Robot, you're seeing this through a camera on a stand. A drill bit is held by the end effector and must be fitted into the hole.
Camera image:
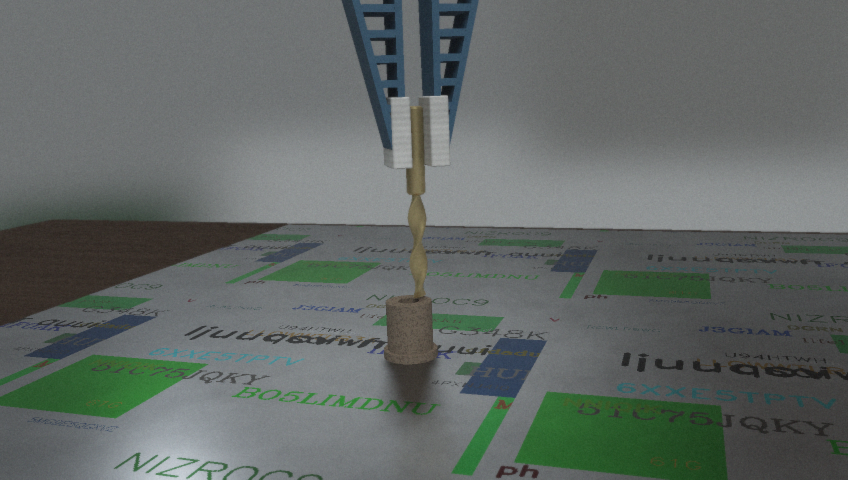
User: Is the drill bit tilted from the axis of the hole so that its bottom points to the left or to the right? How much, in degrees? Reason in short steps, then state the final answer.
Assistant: Bottom at [419, 295]
50 mm back along its center line: [416, 193]
If it were straight, that would be at [415, 193]
The difference has a component of 0.7 px to the right
At about 2.12 px/mm, that's 0.7 / 2.12 = 0.3 mm
Its top leans asin(0.3 / 50) = 0° that way
Answer: 0°
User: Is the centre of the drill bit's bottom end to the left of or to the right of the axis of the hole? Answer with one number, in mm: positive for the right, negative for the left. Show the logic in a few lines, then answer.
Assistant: Bottom at [419, 295], hole at [408, 300]
Gap along the axis ≈ 2.0 mm
Pushed straight in, it lands at [419, 299]
Its miss has a component of 11.0 px to the right
Scale that way ≈ 2.07 px/mm
Offset = 11.0 / 2.07 = 5.3 mm
Answer: +5.3
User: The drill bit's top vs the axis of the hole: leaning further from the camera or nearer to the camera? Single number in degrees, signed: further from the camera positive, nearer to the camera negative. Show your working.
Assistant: If it were straight, the drill bit would be seen about 76° from end-on
It's seen about 74° from end-on
Its top leans 76 - 74 = 2° nearer to the camera, so its bottom points further from the camera
Answer: -2
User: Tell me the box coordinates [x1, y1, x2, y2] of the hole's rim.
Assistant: [398, 298, 419, 303]
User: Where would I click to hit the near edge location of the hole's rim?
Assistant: [408, 303]
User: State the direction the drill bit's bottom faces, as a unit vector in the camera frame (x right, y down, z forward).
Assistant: [0.03, 0.98, 0.22]
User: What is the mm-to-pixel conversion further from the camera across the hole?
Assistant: 0.5
